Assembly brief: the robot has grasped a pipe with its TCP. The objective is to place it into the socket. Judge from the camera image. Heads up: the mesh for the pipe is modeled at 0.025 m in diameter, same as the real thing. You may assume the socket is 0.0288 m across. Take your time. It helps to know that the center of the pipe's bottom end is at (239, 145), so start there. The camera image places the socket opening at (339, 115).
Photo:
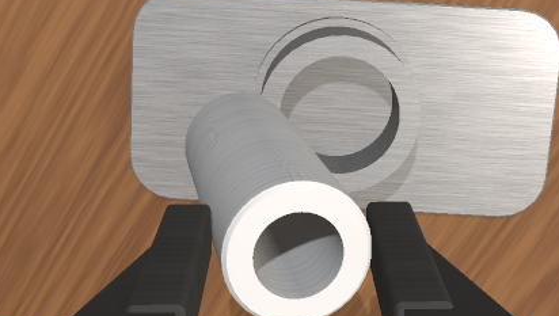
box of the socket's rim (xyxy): [279, 56, 399, 173]
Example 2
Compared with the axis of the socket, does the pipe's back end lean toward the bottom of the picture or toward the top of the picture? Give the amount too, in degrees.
down, 1°
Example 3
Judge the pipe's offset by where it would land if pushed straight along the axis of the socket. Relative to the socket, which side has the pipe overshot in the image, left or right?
Left
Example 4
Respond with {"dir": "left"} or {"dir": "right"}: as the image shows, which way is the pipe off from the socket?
{"dir": "left"}
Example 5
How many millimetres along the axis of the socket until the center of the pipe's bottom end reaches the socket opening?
Can't tell exactly when looking along the axis: probably 0 to 14 mm. A side view would help.
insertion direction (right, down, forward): [-0.01, -0.23, 0.97]
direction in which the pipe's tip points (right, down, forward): [-0.20, -0.24, 0.95]
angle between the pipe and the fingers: 11°
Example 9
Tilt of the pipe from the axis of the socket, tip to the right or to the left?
left
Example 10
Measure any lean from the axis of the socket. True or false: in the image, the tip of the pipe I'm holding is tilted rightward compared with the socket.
False
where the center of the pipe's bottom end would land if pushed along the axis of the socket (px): (241, 136)
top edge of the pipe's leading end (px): (238, 92)
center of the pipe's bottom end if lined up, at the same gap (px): (341, 124)
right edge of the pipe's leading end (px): (292, 142)
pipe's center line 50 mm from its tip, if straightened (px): (225, 217)
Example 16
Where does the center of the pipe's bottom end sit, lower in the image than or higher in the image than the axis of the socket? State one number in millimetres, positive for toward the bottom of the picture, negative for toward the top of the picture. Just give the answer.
5.0
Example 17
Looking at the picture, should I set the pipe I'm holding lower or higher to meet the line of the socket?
higher
